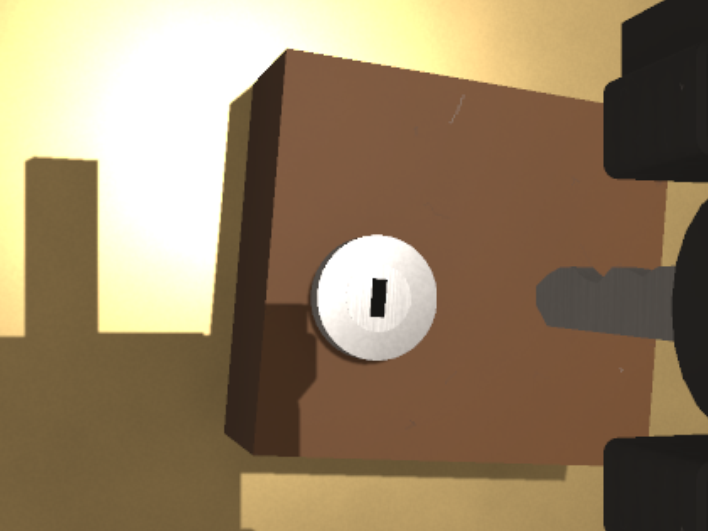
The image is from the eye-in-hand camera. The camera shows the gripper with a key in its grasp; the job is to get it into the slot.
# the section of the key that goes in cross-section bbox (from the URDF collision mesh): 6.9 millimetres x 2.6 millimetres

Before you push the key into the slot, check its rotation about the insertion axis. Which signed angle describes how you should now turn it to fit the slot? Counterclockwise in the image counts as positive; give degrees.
-5°

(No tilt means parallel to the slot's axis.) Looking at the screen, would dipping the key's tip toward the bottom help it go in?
Yes

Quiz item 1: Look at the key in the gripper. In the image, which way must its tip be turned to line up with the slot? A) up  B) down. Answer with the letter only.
B

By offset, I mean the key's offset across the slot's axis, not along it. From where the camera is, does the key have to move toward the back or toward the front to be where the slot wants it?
back

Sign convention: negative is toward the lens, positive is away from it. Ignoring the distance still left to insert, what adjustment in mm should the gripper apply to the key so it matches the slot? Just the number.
3.4

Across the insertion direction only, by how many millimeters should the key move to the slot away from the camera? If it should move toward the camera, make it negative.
+3.4 mm
